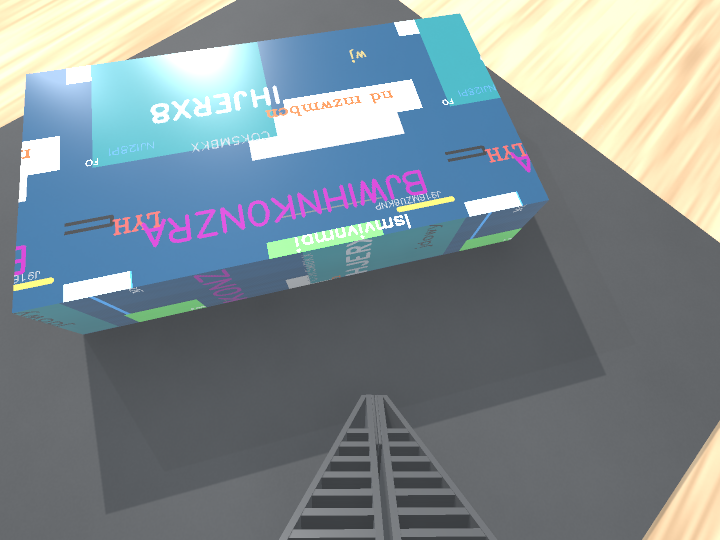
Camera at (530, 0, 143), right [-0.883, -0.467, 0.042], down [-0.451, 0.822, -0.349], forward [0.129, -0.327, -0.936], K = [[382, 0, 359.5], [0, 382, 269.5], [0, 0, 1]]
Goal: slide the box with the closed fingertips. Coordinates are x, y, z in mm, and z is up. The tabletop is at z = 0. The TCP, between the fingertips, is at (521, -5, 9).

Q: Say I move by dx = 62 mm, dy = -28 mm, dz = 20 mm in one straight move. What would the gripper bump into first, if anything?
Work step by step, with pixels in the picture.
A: Path of the gripper's tip: (373, 412) to (247, 237)
Height above the table: 9 mm to 28 mm
After 52 mm, a finger hits the box at (268, 264).
Answer: The box

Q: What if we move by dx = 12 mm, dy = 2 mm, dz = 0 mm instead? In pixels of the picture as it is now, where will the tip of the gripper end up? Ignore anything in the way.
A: (338, 399)

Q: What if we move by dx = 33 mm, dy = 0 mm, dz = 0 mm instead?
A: (287, 364)
